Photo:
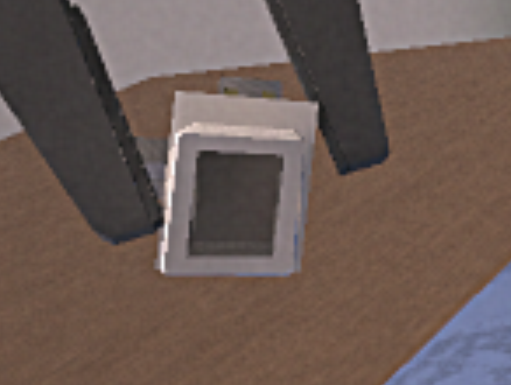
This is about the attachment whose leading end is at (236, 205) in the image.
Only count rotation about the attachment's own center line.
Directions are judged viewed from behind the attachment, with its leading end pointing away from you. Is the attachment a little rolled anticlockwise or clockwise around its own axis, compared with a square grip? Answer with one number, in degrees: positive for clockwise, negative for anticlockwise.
-24
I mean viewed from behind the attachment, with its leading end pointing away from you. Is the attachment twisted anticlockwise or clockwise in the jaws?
anticlockwise
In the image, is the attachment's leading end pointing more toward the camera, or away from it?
toward
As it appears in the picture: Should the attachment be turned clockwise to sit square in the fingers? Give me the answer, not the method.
no
